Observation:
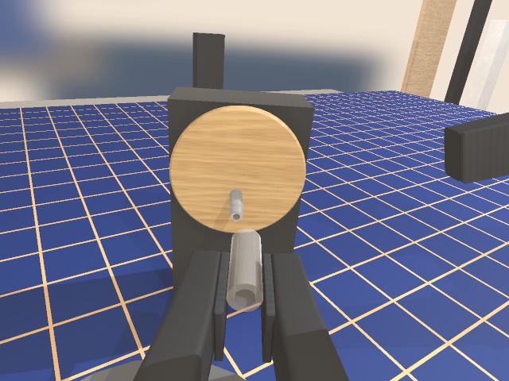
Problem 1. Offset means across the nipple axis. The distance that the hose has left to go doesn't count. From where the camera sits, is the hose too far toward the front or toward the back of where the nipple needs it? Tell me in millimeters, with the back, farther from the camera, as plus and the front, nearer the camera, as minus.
-3 mm
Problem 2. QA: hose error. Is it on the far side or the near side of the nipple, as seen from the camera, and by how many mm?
Near side, 3 mm
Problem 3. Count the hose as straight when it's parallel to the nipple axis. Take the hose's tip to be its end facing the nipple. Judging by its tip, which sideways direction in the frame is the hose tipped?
Right
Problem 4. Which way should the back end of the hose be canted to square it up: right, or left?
It should be canted right.
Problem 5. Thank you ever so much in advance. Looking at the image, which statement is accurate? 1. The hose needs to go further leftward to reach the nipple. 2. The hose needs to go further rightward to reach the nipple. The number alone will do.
1
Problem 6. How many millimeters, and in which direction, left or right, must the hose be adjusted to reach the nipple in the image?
4 mm, left
